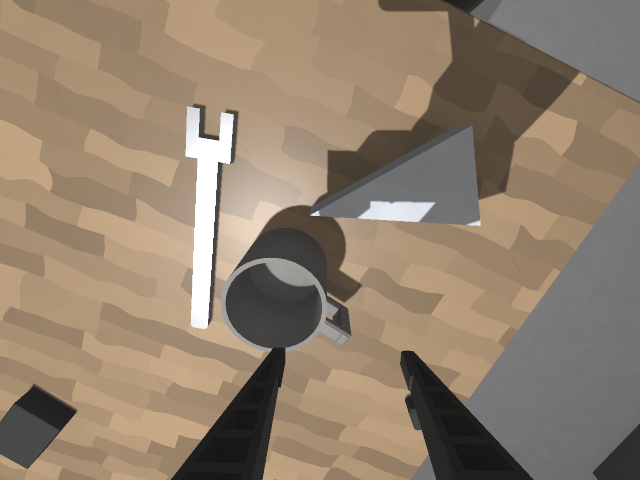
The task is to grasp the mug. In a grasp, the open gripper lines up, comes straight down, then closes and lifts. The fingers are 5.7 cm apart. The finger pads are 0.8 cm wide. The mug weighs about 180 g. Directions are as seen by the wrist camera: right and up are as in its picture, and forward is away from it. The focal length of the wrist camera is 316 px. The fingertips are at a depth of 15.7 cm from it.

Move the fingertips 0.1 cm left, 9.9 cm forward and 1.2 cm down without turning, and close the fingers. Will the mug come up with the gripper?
No

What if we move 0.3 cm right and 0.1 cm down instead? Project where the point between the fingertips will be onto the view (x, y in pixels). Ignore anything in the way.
(348, 357)

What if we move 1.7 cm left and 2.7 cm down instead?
(308, 410)

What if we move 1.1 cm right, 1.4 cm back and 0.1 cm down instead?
(369, 370)

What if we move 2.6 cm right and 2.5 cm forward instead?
(384, 340)

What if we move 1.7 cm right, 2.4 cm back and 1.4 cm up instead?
(387, 342)

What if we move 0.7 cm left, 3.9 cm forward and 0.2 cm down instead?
(327, 336)

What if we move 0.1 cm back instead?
(343, 357)

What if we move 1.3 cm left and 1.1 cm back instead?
(317, 364)
